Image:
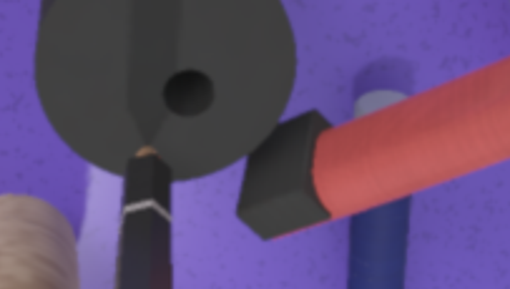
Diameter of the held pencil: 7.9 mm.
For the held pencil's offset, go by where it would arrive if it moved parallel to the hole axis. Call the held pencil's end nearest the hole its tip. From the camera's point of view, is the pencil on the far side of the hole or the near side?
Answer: The far side
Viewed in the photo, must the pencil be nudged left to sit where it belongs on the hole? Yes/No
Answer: No
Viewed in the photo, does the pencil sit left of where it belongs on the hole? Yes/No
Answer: Yes
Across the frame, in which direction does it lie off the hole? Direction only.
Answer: left
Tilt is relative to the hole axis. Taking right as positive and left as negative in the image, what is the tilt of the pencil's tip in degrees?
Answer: 3°
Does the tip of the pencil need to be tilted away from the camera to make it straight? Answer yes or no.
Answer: no
